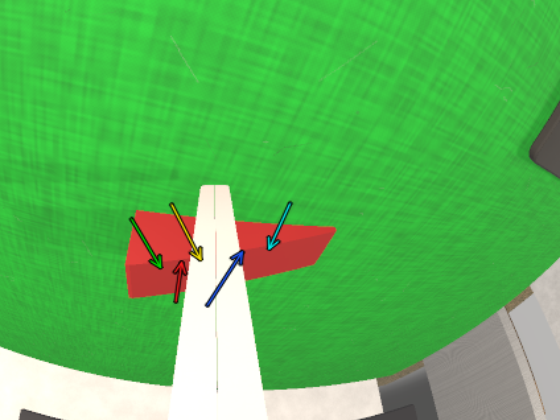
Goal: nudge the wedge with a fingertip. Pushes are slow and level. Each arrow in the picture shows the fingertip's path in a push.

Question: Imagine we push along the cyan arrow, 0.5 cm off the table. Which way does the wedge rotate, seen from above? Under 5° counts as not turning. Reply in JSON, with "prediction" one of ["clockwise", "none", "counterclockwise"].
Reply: {"prediction": "clockwise"}

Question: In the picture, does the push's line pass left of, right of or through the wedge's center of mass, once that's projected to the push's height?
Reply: Right of it

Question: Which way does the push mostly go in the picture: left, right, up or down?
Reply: down
